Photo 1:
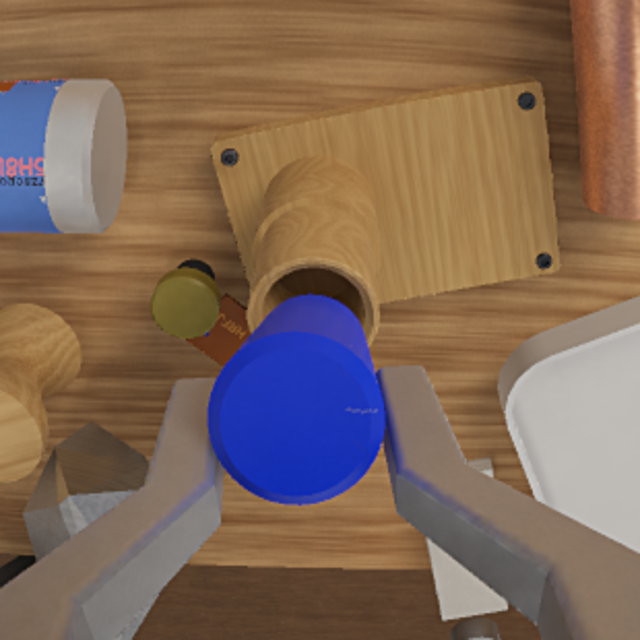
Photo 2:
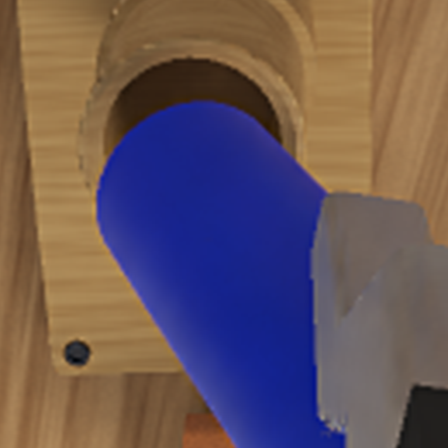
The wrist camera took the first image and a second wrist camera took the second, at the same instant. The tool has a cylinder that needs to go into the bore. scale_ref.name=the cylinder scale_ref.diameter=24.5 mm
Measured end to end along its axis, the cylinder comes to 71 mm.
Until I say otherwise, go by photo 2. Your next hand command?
Tilt the cylinder's tail end 23 degrees to the left, pivoting on its tip. Then push it straight in.
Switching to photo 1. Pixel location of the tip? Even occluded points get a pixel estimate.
(311, 349)
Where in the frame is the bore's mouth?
(313, 318)
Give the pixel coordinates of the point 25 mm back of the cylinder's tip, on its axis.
(307, 367)
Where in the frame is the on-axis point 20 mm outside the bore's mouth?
(311, 363)
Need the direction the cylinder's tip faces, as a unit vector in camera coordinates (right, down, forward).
[-0.06, -0.20, 0.98]
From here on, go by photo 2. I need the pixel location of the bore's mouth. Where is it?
(191, 149)
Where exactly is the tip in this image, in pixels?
(184, 187)
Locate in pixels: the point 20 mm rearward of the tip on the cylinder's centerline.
(241, 258)
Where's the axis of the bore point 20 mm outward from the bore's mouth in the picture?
(180, 205)
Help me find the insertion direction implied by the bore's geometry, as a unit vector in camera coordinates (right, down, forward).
[-0.13, -0.50, 0.86]
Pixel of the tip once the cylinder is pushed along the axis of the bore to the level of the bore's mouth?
(191, 148)
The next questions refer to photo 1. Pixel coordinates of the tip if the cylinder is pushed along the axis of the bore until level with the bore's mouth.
(312, 318)
